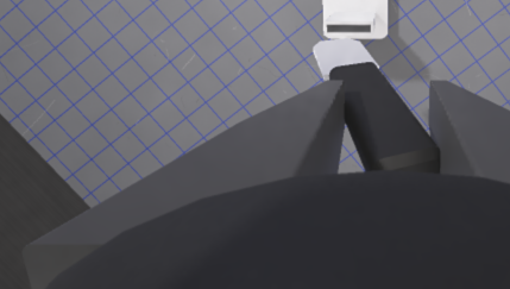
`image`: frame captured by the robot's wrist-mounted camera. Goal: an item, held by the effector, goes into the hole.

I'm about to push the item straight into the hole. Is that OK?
Not yet. Swing the item's tail end 18 deg left and 7 deg up in the image, pivoting on its tip. Roll it 2 deg clockwise, as seen from its tail end. Move the item 4.5 mm right and 1.2 mm up in the image. Then guide it straight in.
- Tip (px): [333, 40]
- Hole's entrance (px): [348, 28]
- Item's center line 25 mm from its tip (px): [345, 60]
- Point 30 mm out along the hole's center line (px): [341, 40]

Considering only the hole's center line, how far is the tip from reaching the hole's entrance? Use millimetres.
Can't tell exactly when looking along the axis: about 15 to 36 mm. A look from the side would help.
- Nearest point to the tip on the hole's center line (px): [343, 38]
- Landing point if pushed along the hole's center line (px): [340, 30]
